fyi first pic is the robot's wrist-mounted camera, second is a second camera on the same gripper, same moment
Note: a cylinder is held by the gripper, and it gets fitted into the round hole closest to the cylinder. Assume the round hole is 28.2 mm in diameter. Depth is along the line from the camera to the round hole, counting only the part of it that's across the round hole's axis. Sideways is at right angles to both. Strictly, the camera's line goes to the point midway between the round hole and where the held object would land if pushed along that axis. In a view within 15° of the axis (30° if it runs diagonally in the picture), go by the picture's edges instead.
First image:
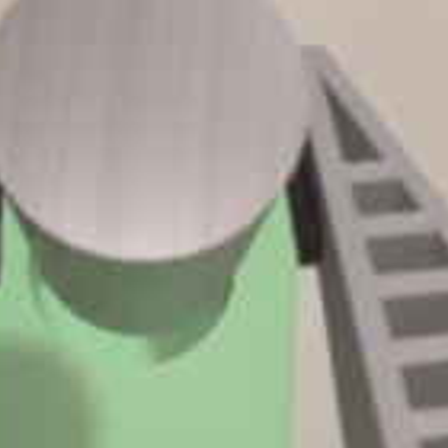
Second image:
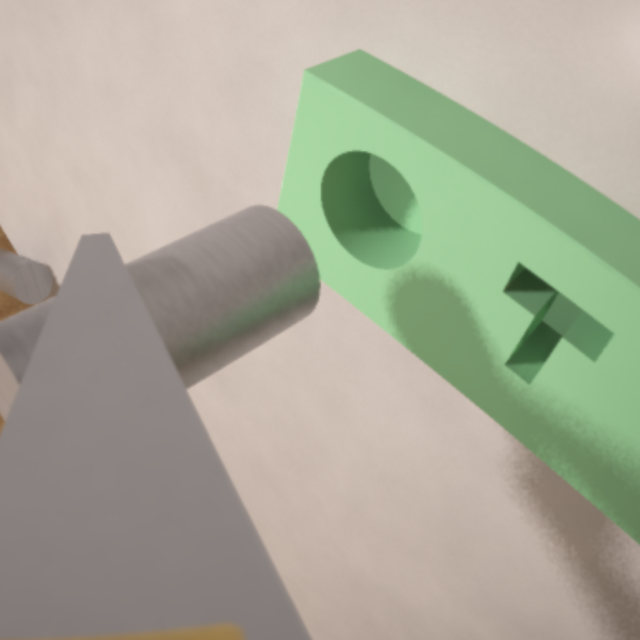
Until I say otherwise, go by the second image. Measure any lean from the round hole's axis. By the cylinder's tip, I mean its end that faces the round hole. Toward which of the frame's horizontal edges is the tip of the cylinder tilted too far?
Toward the bottom edge

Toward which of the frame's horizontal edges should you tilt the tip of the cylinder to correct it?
Toward the top edge

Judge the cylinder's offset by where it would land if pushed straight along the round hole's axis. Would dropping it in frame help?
Yes

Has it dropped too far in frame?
No

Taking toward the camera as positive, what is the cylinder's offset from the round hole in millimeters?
0.8 mm

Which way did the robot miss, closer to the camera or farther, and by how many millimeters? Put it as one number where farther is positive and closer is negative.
-0.8 mm

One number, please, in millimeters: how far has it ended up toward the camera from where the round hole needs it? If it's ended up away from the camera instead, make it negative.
+0.8 mm
